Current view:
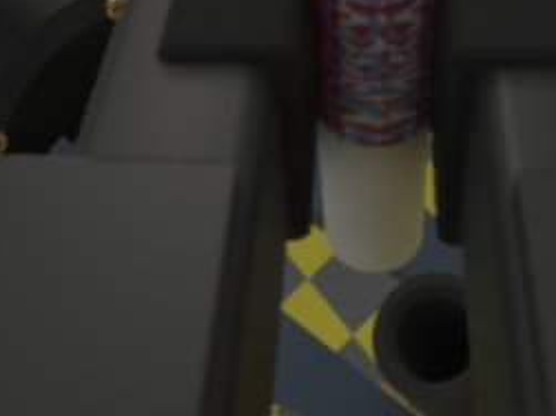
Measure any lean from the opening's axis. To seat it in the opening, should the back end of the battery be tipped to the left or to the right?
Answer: left

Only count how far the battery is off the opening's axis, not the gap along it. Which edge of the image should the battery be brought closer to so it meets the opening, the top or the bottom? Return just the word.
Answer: bottom

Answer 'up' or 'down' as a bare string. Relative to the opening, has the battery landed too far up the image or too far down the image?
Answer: up

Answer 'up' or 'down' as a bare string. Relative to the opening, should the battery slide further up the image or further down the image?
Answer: down

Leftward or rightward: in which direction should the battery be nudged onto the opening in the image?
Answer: Leftward

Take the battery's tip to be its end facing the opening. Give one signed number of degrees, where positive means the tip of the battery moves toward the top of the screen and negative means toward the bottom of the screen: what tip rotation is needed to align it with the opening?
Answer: 7
